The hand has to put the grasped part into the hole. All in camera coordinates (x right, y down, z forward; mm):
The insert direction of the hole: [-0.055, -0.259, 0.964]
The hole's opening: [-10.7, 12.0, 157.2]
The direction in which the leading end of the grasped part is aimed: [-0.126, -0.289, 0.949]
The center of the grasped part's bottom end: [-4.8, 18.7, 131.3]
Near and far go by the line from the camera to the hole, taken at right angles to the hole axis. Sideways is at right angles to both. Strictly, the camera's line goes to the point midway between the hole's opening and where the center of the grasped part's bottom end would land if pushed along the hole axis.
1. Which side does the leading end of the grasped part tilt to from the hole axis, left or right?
Left
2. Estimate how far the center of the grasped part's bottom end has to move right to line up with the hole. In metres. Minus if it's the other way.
-0.004
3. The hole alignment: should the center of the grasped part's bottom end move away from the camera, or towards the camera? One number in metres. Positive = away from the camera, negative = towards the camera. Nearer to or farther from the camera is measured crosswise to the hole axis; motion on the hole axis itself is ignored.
0.000
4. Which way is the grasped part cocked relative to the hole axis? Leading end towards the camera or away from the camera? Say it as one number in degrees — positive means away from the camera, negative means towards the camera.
-2
